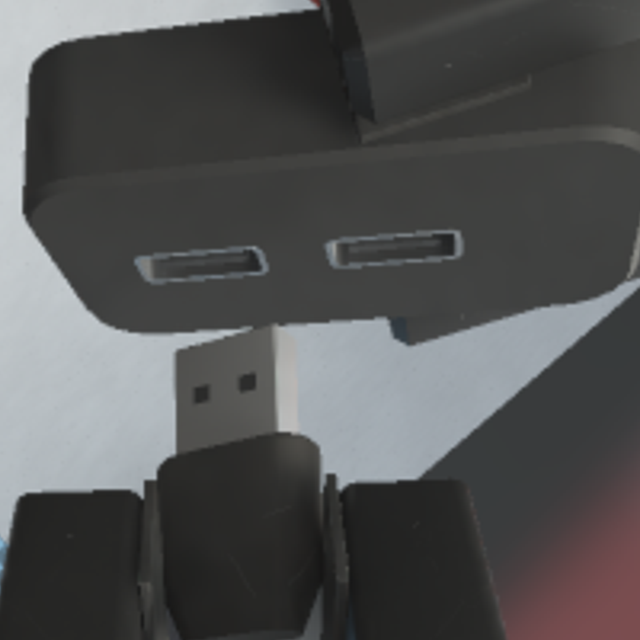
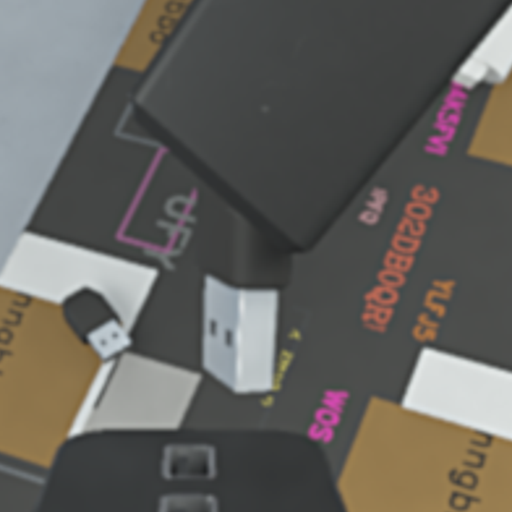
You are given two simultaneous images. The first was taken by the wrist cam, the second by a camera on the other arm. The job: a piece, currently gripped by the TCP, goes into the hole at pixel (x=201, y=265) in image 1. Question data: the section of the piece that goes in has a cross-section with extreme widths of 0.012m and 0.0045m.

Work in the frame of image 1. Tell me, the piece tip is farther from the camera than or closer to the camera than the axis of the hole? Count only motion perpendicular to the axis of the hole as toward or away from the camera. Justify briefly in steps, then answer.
Image 1: tip at (234, 343), hole at (201, 265)
Image 2: tip at (236, 379), hole at (189, 461)
Let g be the gap along the axis, d the offset away from image 1's camera, and s the offset to the right in image 1
s ≈ 3.6 mm
In image 1 it looks 7.7 mm out along the axis: 0.9 g + 0.44 d - 0.01 s = 7.7
In image 2 it looks 5.7 mm across the axis (right is positive): -0.98 d - 0.21 s = 5.7
Solving: g = 11.8 mm, d = -6.6 mm
Answer: closer

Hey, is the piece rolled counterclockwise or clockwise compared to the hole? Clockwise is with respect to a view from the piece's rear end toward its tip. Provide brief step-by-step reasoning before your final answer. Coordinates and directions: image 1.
Across its tip, its midline runs from (184, 357) to (286, 329)
Matched to the hole, that would run from (177, 349) to (292, 337)
So it's rolled about 19° counterclockwise
Answer: counterclockwise

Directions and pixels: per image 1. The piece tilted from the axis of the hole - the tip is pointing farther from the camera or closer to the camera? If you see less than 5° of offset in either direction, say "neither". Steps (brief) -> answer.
If it were straight, the piece would be seen about 67° from end-on
It's seen about 66° from end-on
Its rear end leans 67 - 66 = 1° closer to the camera, so its tip points farther from the camera
Answer: neither

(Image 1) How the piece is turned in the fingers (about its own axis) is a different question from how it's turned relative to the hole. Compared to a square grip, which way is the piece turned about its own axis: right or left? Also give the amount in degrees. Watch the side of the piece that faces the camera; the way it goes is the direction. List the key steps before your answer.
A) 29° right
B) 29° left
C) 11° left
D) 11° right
Across its tip, its midline runs from (184, 357) to (286, 329)
Square in the fingers, that would run from (175, 345) to (292, 341)
So it's rolled about 29° left
Answer: B

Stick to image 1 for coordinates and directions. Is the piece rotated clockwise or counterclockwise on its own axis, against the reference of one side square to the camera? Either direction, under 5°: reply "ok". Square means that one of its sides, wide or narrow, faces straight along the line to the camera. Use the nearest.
counterclockwise

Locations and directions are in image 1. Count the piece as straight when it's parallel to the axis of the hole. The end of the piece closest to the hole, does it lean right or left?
It leans left.

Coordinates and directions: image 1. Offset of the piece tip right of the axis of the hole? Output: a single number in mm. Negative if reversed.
+3.6
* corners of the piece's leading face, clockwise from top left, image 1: (173, 349), (275, 321), (296, 337), (195, 364)
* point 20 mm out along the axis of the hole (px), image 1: (198, 439)
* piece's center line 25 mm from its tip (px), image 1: (240, 579)
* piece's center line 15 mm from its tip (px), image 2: (241, 250)
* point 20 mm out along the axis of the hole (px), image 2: (190, 303)
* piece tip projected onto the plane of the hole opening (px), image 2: (234, 473)
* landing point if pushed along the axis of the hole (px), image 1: (235, 236)

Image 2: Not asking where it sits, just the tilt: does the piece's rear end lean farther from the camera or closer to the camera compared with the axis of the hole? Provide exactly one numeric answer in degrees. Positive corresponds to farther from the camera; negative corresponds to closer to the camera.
-2

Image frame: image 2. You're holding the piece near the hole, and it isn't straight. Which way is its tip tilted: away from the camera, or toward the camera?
away
